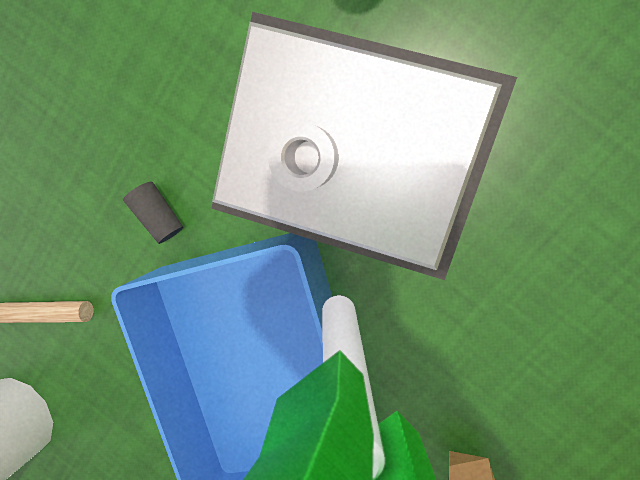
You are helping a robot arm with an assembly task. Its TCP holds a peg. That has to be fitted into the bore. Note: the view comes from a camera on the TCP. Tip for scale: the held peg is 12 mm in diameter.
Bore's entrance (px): (300, 157)
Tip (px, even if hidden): (338, 309)
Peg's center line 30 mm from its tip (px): (342, 349)
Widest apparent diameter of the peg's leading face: 25 px
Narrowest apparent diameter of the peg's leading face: 23 px
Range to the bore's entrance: 15.6 cm
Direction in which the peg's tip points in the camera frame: [0.00, -0.25, 0.97]

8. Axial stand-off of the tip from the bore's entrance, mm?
Unclear from nearly end-on: roughly 0 to 16 mm. A side view would help.
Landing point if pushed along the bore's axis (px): (340, 305)

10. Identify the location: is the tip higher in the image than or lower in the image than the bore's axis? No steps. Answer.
Lower

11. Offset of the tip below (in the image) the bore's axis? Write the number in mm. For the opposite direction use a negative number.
55

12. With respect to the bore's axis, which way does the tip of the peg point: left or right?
Left

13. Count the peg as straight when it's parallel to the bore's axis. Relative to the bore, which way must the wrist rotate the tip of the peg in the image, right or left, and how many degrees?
Right, 10 degrees

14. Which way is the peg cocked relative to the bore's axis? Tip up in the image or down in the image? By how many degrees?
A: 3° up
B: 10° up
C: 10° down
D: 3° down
A
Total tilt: 11°
